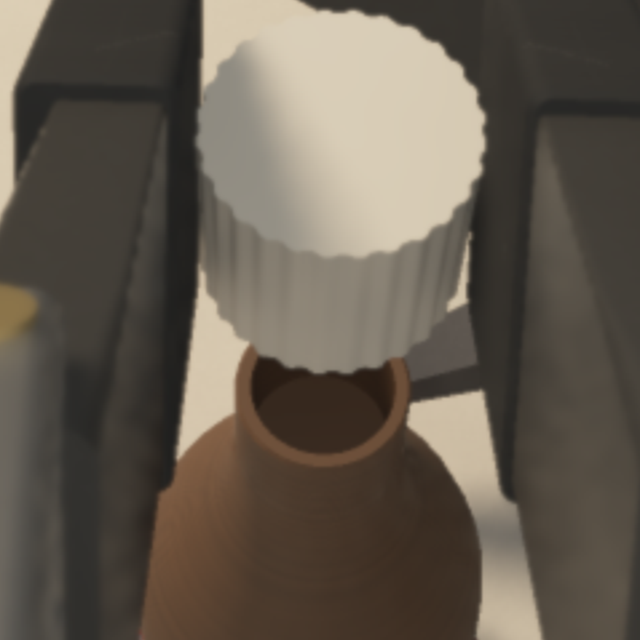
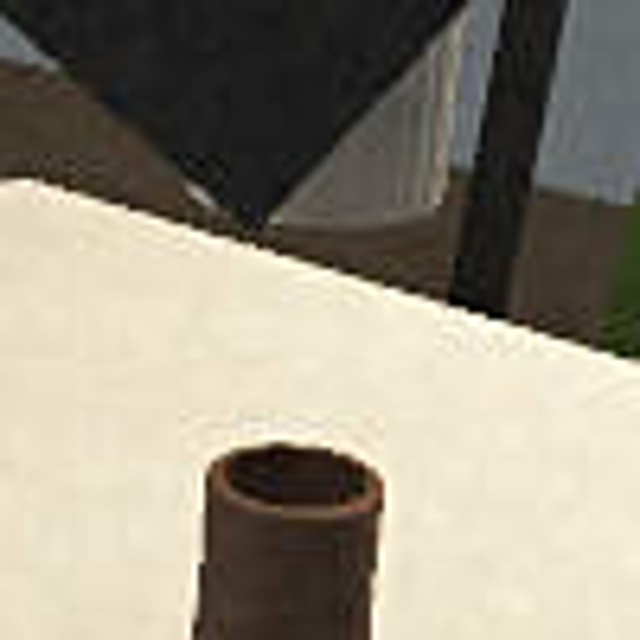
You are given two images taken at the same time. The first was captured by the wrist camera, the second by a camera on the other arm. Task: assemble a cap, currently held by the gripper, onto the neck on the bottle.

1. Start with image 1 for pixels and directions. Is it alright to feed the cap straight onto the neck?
Yes. It's lined up and straight, so slide it straight on.
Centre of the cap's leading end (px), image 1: (331, 254)
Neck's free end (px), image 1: (323, 386)
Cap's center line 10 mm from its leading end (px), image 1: (336, 187)
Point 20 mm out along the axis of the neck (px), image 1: (331, 277)
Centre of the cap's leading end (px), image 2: (314, 191)
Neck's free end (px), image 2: (294, 477)
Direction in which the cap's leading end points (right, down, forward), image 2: [-0.03, 0.90, 0.44]
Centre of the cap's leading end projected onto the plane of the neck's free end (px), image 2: (291, 476)
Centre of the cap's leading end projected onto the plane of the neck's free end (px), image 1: (321, 389)
